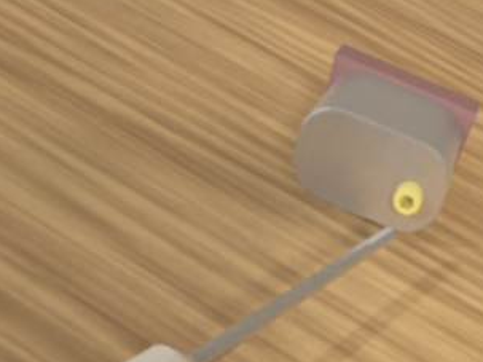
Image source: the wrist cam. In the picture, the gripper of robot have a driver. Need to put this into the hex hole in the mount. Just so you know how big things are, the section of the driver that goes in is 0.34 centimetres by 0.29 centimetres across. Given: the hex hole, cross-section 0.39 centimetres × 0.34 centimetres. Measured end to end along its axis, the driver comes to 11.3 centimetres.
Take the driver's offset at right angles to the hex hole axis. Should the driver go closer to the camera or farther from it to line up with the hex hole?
Closer
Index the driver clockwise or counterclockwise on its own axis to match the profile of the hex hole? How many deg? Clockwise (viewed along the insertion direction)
Can't tell exactly from this view: somewhere between 39 degrees clockwise and 10 degrees clockwise. I'd look again from closer, or from another side.
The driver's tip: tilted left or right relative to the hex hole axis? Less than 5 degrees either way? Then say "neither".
Right
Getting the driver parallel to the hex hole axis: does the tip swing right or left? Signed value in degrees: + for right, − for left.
-20
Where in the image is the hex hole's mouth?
[406, 202]
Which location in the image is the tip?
[390, 233]
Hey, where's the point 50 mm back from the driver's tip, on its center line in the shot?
[247, 328]
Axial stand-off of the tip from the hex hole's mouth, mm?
12 mm
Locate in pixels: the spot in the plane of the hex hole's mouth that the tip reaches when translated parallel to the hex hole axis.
[399, 210]
